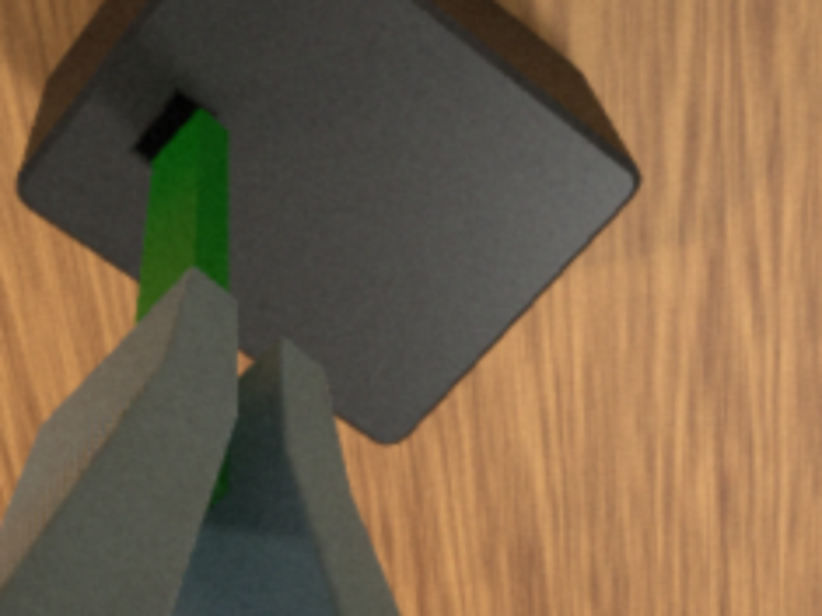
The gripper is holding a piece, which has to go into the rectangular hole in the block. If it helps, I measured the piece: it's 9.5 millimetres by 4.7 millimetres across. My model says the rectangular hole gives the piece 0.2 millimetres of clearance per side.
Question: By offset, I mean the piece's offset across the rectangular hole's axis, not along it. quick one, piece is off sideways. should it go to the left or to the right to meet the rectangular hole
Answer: to the left
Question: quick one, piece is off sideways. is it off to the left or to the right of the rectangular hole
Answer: to the right
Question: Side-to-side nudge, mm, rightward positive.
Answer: -2.6 mm
